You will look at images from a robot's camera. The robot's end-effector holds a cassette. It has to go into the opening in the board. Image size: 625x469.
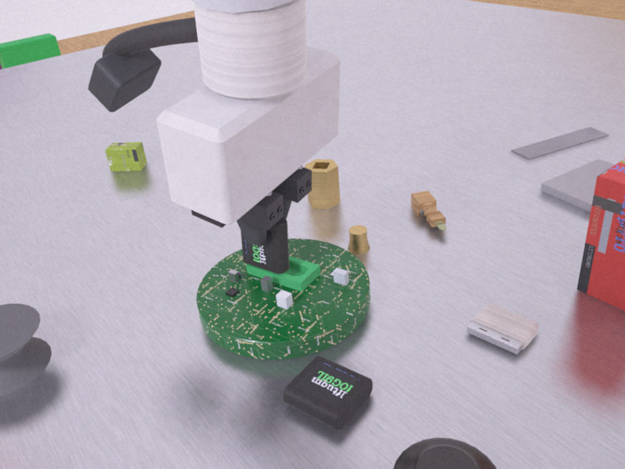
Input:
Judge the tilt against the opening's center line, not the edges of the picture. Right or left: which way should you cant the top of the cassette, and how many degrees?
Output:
Left, 4.0 degrees
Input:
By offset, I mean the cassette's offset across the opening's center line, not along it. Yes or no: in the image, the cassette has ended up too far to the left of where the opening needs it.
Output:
Yes
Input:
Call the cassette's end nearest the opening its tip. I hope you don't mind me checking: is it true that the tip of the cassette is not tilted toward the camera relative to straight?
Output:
No
